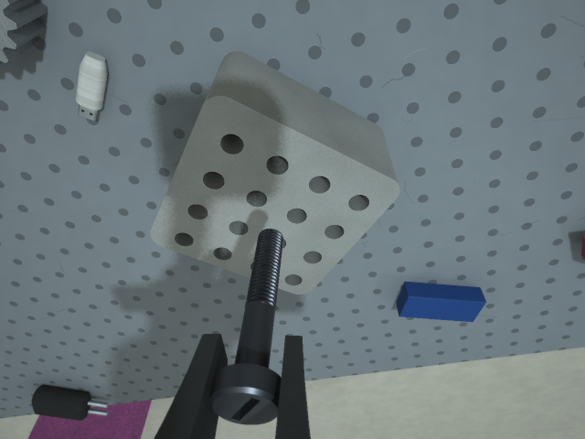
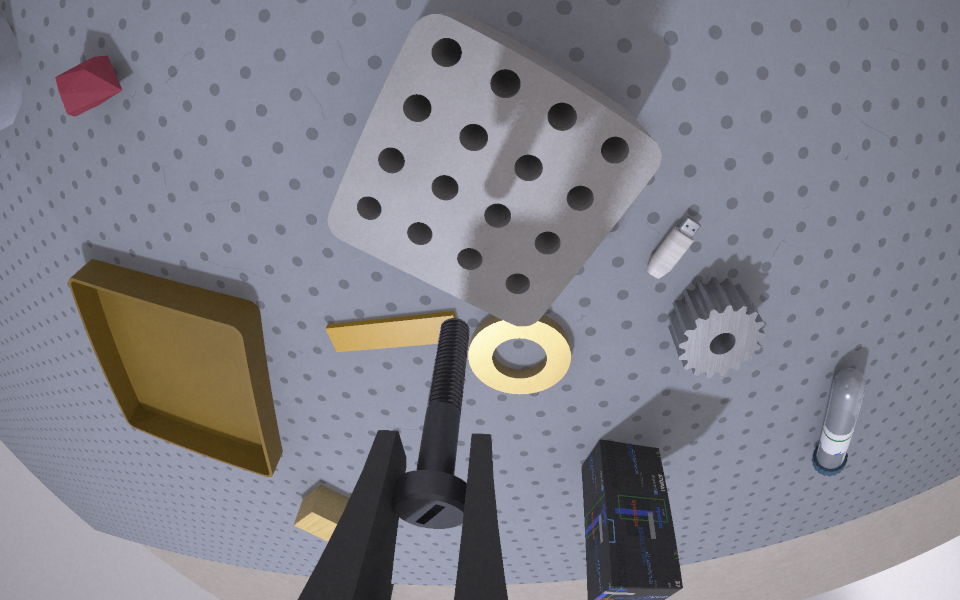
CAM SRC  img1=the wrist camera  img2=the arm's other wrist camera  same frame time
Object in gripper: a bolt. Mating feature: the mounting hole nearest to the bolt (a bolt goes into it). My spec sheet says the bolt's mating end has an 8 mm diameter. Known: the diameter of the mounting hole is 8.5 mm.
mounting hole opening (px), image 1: (277, 165)
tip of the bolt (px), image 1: (270, 237)
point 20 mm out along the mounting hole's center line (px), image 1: (274, 198)
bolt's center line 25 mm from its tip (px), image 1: (261, 300)
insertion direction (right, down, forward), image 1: [0.02, -0.66, 0.75]
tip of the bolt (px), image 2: (455, 328)
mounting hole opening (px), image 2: (469, 259)
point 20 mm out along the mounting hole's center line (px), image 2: (462, 293)
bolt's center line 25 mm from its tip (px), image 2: (444, 401)
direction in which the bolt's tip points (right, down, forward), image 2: [0.06, -0.62, 0.78]
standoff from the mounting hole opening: 38 mm
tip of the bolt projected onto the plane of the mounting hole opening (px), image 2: (469, 256)
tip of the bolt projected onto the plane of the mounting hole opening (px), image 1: (277, 168)

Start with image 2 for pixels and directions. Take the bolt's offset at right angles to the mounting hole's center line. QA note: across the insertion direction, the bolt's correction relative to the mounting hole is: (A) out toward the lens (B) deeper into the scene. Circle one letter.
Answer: B

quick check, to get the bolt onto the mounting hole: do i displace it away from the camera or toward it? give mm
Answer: away from the camera, 1 mm

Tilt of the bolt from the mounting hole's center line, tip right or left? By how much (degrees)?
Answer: 2° left

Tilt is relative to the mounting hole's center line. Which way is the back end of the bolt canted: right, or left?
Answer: It's canted right.
